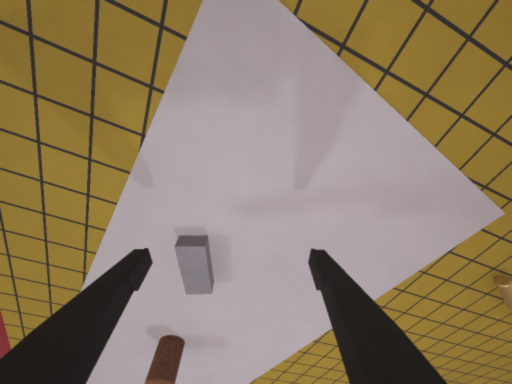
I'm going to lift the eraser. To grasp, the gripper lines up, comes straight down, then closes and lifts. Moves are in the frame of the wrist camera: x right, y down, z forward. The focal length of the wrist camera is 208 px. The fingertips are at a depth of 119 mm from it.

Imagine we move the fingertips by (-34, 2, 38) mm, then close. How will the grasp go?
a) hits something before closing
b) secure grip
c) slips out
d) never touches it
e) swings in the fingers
b

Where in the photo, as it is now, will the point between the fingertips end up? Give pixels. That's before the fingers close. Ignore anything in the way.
(192, 243)

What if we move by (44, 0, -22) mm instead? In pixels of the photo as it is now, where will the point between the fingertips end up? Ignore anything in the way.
(320, 269)

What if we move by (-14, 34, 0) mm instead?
(206, 314)

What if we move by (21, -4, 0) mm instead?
(268, 248)

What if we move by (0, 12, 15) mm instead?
(233, 267)

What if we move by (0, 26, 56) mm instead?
(239, 265)

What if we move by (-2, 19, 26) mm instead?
(232, 271)

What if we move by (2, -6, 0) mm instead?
(234, 245)
